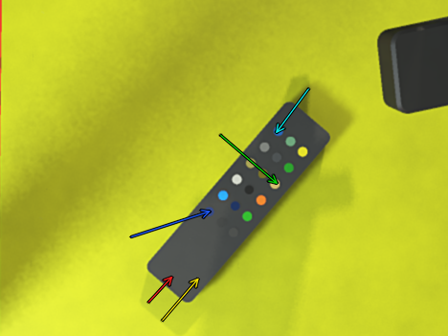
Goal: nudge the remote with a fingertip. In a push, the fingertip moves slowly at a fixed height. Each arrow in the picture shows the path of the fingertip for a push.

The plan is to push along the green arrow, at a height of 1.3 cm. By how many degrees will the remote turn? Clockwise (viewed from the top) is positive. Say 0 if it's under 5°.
25
